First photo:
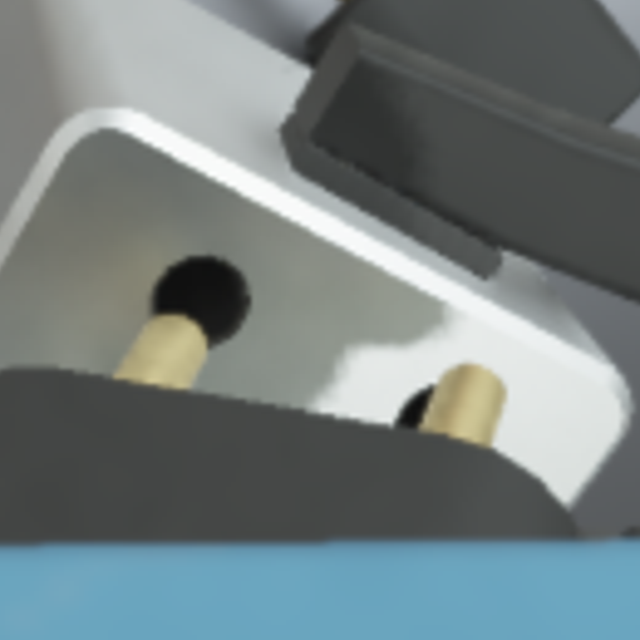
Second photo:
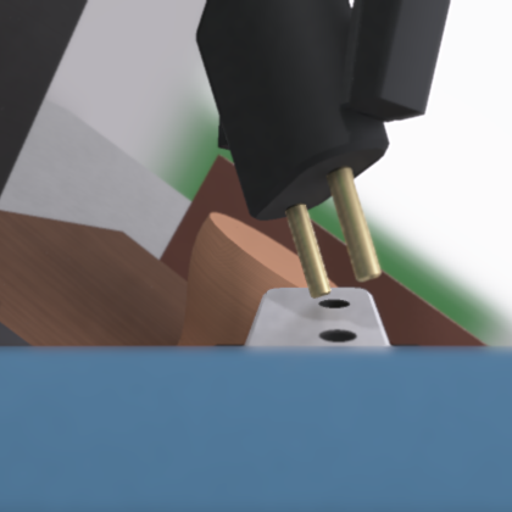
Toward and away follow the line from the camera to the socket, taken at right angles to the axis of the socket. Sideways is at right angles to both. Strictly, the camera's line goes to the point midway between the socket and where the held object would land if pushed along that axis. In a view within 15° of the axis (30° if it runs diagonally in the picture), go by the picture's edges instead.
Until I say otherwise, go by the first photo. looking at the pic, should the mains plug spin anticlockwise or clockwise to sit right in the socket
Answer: clockwise
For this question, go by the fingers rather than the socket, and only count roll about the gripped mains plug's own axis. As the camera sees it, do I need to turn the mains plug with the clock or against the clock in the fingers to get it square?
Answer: against
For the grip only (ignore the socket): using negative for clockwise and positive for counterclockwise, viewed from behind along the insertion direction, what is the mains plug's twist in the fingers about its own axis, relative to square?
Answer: -2°
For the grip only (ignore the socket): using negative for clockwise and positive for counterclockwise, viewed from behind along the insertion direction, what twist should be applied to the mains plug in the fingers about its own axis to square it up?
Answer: 2°
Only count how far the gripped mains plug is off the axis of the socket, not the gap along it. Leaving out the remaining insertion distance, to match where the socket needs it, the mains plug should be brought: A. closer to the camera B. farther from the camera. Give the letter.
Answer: B
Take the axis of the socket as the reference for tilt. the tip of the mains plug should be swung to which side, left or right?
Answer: left
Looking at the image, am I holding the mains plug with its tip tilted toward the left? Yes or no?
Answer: No
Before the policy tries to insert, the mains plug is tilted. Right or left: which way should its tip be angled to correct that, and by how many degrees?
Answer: Left, 24 degrees
